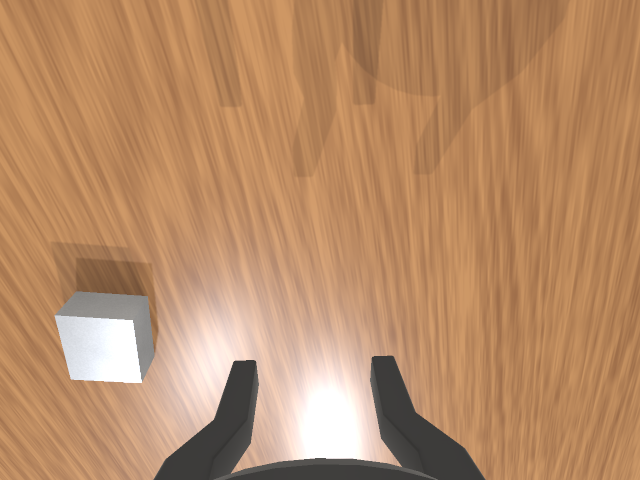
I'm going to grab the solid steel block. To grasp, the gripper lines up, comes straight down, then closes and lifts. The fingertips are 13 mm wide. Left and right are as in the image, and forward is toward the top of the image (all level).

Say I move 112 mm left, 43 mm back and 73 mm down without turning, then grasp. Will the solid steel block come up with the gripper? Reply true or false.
false

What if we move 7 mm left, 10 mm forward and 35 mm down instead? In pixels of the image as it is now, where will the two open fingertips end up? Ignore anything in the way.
[248, 292] and [343, 289]

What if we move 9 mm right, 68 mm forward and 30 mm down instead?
[277, 161] and [394, 158]

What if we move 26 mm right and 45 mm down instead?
[325, 297] and [412, 294]

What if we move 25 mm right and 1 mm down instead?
[327, 370] and [439, 366]

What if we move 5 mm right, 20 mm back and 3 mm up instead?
[275, 417] and [383, 413]

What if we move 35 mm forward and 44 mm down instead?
[263, 230] and [360, 227]

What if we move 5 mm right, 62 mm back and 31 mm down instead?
[284, 417] and [364, 414]
